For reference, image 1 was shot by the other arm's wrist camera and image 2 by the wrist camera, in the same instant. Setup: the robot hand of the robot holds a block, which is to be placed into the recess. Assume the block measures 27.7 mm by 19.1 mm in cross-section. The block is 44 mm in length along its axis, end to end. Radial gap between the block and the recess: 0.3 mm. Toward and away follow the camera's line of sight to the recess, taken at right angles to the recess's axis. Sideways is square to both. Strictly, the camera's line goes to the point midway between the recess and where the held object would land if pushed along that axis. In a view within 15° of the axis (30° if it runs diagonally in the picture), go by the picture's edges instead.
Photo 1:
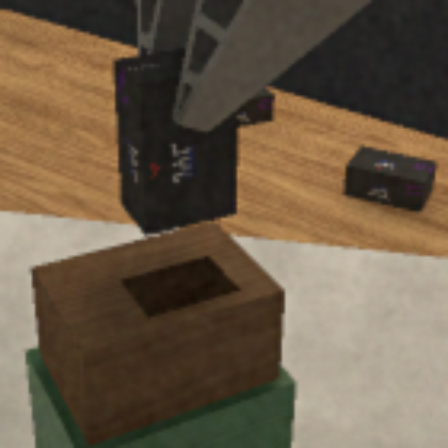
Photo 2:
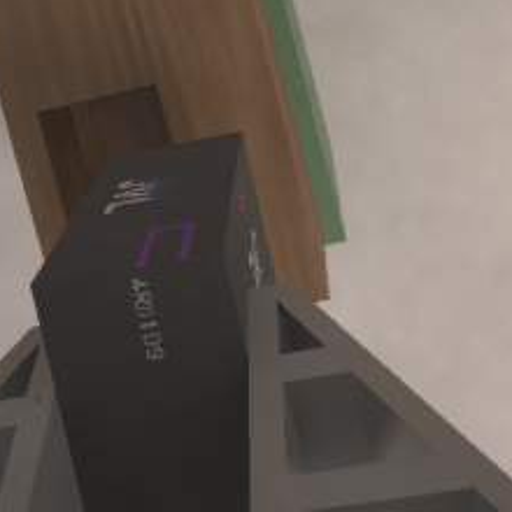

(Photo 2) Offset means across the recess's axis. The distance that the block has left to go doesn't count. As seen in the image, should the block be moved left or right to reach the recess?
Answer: Left
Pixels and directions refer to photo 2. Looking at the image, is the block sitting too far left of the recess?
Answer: No
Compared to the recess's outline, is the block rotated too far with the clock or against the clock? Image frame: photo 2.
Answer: with
